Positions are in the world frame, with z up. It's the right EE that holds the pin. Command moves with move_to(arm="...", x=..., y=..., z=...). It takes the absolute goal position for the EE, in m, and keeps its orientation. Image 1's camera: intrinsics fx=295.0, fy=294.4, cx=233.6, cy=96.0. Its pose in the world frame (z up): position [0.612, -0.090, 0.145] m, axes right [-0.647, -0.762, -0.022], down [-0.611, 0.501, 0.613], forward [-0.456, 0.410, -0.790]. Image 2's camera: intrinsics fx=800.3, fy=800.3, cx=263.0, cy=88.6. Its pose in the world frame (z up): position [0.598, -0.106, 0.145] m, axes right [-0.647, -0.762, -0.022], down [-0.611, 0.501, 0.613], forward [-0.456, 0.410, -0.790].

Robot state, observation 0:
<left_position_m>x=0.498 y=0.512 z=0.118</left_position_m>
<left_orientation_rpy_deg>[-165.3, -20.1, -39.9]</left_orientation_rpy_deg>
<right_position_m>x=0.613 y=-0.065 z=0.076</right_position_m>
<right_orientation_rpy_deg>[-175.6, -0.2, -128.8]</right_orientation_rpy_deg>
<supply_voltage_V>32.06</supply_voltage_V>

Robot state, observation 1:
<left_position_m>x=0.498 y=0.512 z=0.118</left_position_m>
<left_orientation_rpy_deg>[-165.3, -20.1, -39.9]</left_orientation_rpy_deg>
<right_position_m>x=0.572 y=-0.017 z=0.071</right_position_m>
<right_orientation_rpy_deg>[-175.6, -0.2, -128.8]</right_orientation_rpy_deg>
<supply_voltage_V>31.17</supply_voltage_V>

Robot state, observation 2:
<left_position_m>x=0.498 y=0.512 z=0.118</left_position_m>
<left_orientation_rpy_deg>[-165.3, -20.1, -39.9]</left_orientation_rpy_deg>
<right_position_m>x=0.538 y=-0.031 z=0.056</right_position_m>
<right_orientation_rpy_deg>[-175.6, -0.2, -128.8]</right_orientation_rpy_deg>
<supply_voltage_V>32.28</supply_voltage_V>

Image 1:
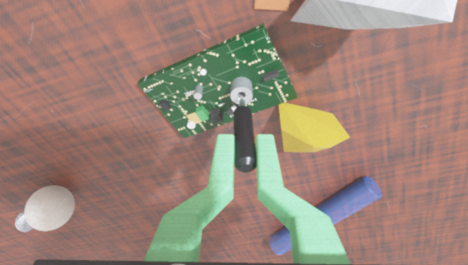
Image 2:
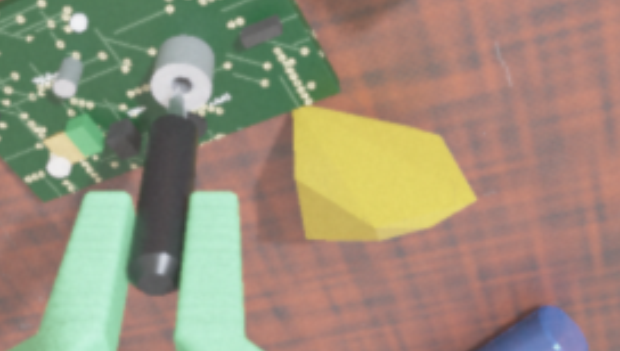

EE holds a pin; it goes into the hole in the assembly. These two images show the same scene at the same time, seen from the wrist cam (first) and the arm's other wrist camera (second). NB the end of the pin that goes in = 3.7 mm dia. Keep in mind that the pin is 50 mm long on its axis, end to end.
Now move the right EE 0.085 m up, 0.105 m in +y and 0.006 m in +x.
move_to(arm="right", x=0.544, y=0.074, z=0.141)
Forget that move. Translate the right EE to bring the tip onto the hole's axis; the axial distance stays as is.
move_to(arm="right", x=0.536, y=-0.030, z=0.056)
